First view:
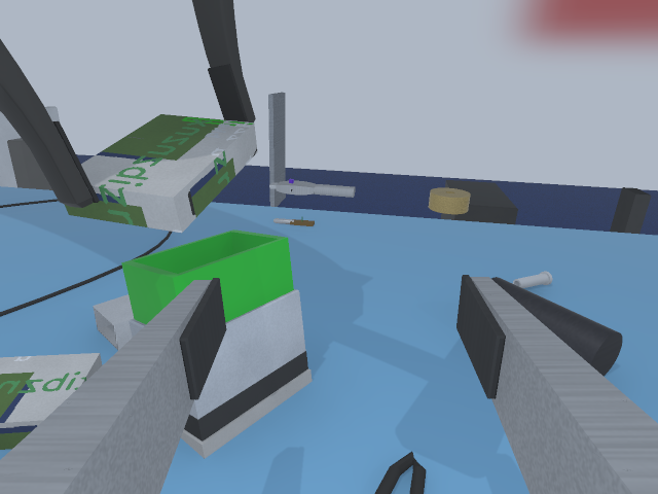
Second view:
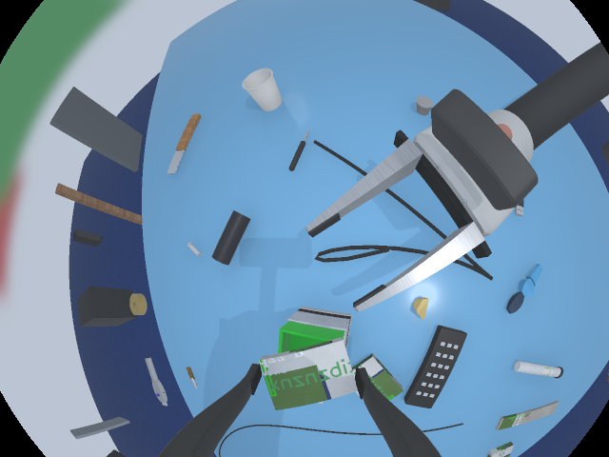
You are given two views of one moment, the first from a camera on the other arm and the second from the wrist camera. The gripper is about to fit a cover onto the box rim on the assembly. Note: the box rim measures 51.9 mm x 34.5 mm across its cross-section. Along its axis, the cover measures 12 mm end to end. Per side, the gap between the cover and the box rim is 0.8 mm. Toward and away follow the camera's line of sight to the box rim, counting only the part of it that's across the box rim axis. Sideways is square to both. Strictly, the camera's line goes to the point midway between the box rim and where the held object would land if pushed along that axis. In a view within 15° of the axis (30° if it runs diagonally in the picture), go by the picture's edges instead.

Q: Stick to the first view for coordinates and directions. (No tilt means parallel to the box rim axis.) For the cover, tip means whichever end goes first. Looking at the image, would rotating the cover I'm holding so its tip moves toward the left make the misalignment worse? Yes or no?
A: No

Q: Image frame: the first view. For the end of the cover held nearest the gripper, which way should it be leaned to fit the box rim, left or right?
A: right

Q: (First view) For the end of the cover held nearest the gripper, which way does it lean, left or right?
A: left

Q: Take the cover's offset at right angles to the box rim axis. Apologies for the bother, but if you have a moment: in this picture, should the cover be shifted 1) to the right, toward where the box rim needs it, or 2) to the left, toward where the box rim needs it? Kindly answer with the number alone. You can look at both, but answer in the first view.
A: 1

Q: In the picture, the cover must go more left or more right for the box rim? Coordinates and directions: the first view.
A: More right

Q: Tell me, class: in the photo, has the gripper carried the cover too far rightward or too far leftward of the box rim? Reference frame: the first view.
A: It has carried it too far leftward.

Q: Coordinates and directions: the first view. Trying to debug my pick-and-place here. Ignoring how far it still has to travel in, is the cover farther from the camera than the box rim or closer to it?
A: Closer

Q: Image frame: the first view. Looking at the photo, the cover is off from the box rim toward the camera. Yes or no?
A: Yes

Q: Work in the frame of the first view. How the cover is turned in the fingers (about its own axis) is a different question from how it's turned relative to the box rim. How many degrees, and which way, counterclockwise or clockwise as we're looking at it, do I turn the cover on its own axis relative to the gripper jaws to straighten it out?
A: 18 degrees clockwise

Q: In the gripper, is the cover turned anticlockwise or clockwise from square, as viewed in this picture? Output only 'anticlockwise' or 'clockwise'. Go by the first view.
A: anticlockwise

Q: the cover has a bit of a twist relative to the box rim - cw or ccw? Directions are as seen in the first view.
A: ccw

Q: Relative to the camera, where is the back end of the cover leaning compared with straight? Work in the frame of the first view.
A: Toward the camera

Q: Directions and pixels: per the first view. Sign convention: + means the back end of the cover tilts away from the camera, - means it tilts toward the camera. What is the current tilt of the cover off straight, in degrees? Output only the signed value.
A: -21

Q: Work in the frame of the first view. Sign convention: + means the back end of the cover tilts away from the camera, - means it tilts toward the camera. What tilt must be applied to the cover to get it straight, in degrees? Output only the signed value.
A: +21
